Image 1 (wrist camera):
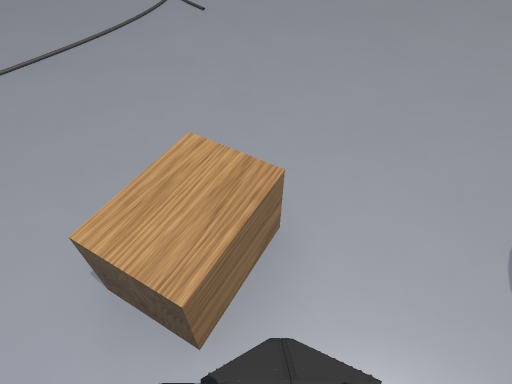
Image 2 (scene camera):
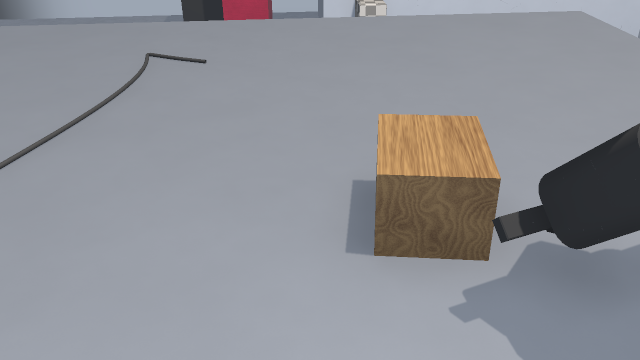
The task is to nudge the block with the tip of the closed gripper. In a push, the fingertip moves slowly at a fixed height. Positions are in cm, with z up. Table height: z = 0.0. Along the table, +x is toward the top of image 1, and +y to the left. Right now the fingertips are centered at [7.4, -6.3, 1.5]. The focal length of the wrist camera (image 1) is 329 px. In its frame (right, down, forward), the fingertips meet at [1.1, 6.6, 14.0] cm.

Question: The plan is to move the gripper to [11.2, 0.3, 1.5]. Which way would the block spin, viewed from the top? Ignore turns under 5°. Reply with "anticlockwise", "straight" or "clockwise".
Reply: clockwise

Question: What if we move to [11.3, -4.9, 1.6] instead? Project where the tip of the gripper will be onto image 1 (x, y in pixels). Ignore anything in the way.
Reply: [248, 265]
